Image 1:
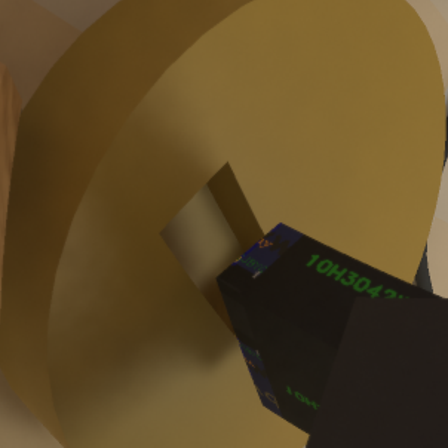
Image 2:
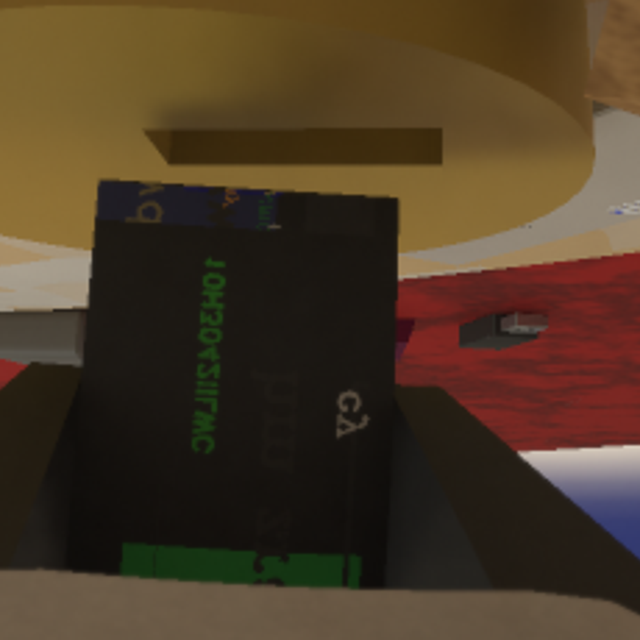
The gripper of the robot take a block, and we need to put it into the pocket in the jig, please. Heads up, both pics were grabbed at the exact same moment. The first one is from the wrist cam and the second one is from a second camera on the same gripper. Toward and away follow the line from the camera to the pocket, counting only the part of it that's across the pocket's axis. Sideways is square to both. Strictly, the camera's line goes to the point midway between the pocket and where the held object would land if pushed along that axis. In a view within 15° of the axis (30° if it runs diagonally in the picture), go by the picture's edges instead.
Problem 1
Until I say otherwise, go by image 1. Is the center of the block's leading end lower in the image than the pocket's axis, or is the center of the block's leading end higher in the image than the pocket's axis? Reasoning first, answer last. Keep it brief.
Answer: Leading end at (268, 322), pocket at (235, 265)
Gap along the axis ≈ 8.4 mm
Pushed straight in, it lands at (231, 299)
Its miss has a component of 31.9 px down in the image
Scale that way ≈ 5.73 px/mm
Offset = 31.9 / 5.73 = 5.6 mm
Answer: Lower

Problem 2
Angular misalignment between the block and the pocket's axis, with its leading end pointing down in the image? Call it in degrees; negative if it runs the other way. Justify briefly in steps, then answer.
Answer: Leading end at (268, 322)
10 mm back along its center line: (317, 350)
If it were straight, that would be at (317, 350)
The difference has a component of 0.6 px down in the image
At about 6.15 px/mm, that's 0.6 / 6.15 = 0.1 mm
Its rear end leans asin(0.1 / 10) = 1° that way, so its leading end points up in the image
Answer: -1

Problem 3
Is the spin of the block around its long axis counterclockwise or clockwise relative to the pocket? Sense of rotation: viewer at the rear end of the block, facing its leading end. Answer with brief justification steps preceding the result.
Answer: Across its leading end, its midline runs from (239, 349) to (295, 296)
Matched to the pocket, that would run from (242, 354) to (293, 291)
So it's rolled about 12° clockwise
Answer: Clockwise
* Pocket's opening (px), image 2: (297, 148)
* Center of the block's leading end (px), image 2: (246, 203)
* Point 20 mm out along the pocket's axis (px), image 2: (290, 303)
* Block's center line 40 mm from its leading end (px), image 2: (226, 533)
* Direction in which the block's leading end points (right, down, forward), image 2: [0.08, -0.94, 0.33]
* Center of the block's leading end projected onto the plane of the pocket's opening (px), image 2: (249, 138)

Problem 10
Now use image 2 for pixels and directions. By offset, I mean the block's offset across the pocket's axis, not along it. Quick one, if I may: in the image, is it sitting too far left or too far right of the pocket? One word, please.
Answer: left

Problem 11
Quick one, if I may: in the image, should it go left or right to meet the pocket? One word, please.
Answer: right

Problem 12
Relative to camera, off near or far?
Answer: Near

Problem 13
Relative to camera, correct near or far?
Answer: Far
